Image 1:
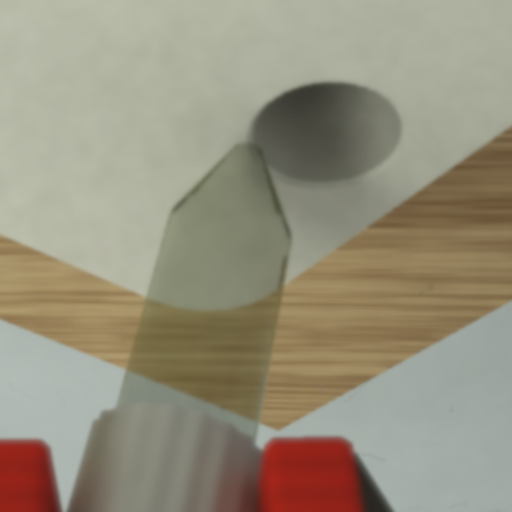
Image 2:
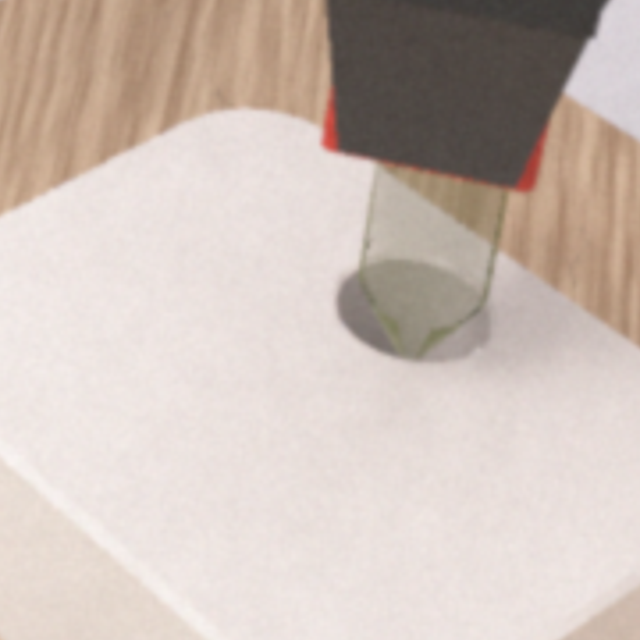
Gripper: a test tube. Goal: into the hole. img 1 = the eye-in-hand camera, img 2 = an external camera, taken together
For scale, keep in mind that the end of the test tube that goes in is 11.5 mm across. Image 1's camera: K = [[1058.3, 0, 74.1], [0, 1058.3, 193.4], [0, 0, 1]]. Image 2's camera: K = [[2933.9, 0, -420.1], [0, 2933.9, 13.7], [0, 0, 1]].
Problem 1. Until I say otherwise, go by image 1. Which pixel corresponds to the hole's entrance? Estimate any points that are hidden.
[326, 138]

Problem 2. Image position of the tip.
[247, 152]

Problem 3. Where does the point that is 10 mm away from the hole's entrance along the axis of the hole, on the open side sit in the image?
[331, 217]

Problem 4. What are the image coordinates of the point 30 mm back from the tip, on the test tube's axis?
[186, 417]

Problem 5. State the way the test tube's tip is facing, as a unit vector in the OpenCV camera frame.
[0.27, -0.74, 0.62]

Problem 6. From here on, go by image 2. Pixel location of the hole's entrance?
[414, 306]

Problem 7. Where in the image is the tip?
[411, 348]

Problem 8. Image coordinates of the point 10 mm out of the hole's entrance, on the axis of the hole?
[429, 227]

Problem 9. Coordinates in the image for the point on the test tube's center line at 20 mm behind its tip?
[436, 209]

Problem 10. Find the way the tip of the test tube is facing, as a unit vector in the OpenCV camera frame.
[0.09, 0.69, 0.72]

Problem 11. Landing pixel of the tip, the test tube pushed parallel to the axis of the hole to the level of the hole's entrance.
[409, 360]

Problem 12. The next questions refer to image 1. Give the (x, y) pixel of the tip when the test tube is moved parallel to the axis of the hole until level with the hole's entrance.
[247, 140]

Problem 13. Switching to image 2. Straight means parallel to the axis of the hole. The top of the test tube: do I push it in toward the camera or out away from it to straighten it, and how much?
Out away from the camera, 10 degrees

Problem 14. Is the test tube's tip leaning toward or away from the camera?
It's leaning away from the camera.

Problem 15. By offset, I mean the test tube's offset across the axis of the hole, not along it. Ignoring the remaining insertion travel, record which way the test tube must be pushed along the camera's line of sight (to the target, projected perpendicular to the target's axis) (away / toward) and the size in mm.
Away, 7.6 mm

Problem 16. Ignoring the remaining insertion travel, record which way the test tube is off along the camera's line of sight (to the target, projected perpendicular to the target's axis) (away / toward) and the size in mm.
Toward, 7.6 mm

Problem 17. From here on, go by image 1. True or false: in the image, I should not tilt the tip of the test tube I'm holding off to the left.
False

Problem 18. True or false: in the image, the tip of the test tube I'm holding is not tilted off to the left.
True
